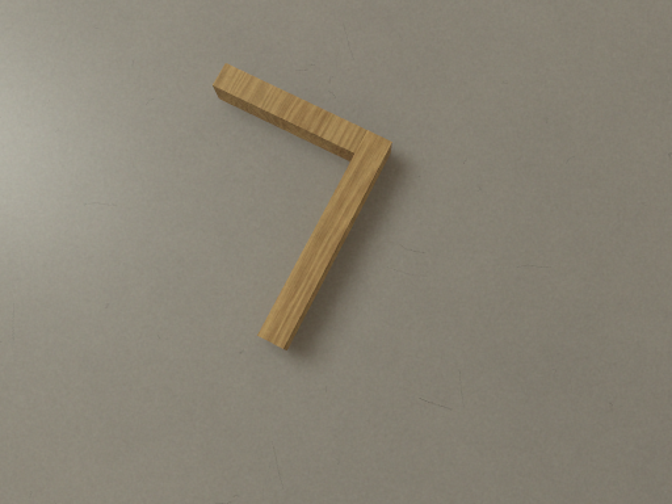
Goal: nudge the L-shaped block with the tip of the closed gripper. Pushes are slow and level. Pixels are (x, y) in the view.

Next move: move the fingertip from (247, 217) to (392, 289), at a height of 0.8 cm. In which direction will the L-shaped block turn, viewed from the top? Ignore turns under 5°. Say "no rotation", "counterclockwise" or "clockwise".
counterclockwise
